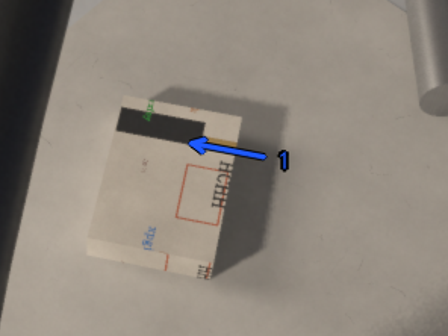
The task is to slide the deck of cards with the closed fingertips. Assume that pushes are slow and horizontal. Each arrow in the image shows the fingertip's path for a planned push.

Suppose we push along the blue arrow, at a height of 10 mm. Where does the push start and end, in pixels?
From (263, 156) to (191, 143)

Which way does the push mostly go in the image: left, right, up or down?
left

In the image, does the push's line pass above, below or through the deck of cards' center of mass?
Above it

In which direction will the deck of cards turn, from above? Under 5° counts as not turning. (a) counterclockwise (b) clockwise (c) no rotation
a
